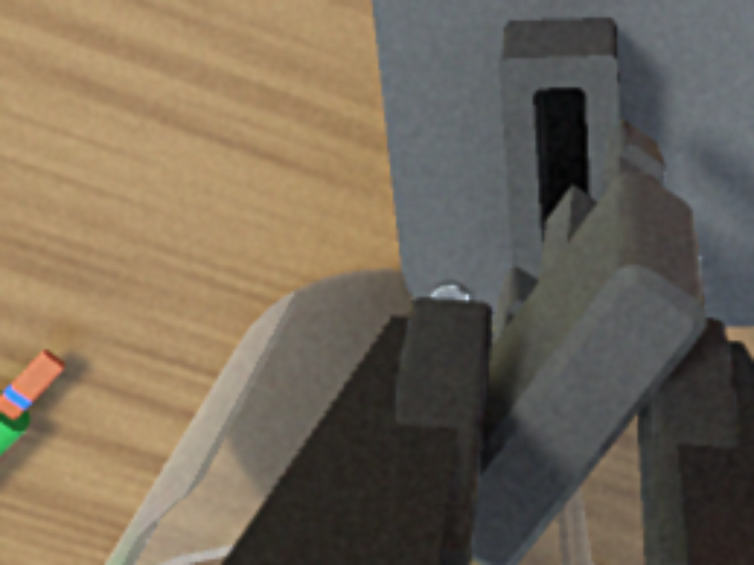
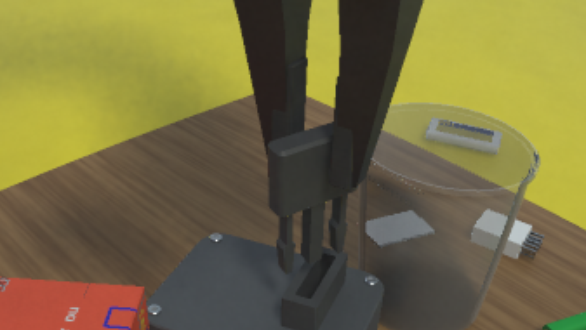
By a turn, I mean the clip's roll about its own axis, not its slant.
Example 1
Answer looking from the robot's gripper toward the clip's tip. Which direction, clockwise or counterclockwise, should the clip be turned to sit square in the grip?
Counterclockwise
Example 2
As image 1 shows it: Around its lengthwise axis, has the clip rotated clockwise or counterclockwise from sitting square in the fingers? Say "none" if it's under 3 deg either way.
Clockwise
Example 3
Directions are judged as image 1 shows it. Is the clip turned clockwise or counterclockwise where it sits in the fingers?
Clockwise
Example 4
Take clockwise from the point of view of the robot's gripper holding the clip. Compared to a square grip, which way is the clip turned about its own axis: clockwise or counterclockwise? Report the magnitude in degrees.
Clockwise, 29.7 deg
